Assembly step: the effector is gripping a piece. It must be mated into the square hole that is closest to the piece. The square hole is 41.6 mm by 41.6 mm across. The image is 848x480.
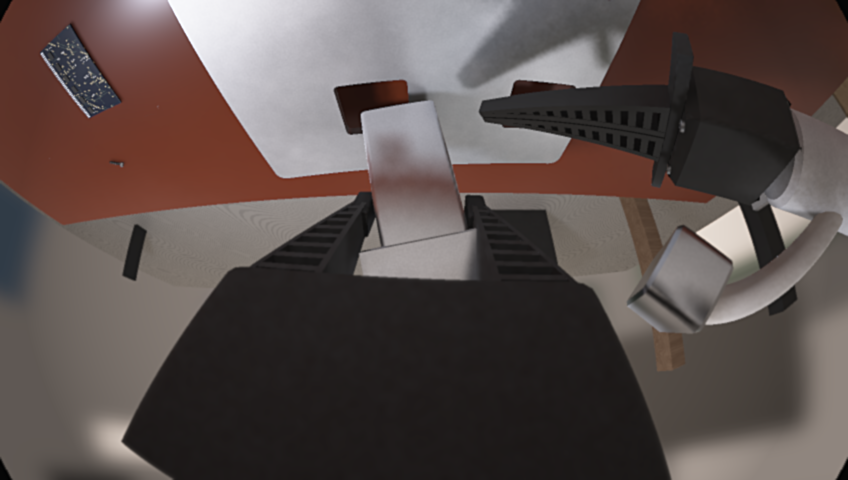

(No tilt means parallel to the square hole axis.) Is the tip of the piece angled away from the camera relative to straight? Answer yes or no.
no
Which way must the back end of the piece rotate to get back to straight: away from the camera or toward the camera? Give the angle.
Toward the camera, 8°
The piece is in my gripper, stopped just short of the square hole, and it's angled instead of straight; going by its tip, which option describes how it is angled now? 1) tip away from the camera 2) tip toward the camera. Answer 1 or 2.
2
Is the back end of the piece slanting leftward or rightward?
It slants rightward.
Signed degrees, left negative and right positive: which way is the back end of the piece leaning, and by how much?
+9°
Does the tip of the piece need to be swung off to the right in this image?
Yes.
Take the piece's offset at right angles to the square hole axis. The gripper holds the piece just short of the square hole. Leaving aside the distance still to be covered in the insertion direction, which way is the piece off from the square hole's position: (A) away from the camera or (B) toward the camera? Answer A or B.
A
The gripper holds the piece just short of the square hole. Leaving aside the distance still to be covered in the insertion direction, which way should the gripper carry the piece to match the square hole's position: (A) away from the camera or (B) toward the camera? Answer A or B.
B
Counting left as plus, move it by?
15.3 mm
